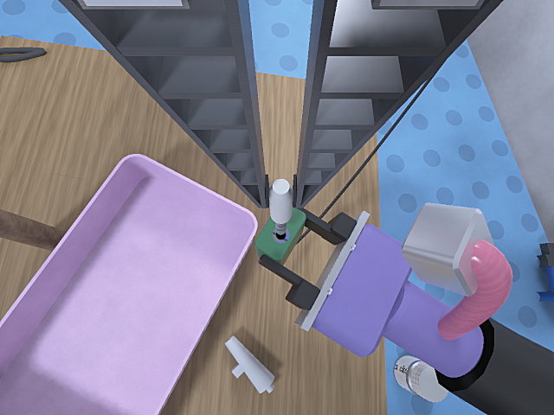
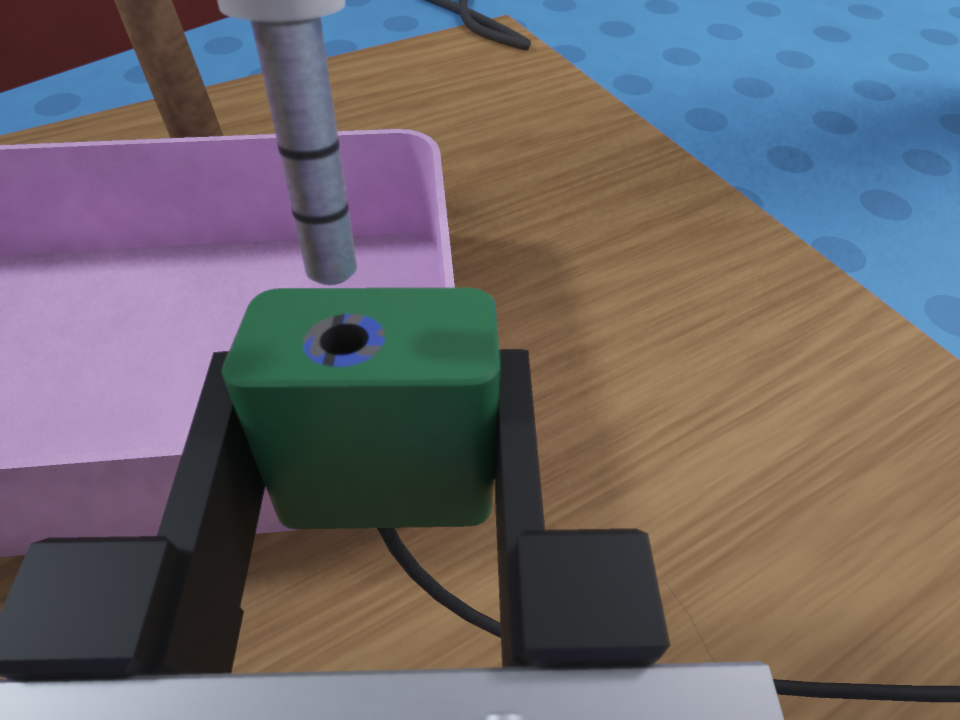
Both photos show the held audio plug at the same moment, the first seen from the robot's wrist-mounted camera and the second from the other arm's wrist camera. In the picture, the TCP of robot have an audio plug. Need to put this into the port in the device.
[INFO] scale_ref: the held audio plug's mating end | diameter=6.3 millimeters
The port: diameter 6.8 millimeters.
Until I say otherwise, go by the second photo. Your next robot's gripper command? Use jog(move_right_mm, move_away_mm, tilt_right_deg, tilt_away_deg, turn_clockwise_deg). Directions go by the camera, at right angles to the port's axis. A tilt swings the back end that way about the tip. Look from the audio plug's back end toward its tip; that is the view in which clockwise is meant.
jog(0.0, 0.0, 0, 0, 0)
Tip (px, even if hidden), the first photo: [280, 230]
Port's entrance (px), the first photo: [281, 234]
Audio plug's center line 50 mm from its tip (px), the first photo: [280, 199]
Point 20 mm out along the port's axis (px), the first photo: [281, 225]
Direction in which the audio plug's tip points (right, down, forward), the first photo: [0.00, 0.34, 0.94]
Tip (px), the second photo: [332, 274]
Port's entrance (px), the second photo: [344, 339]
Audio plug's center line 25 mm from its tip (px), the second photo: [294, 63]
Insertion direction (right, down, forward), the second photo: [-0.02, 0.73, 0.68]
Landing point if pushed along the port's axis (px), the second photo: [344, 339]
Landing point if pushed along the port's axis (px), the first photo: [281, 234]
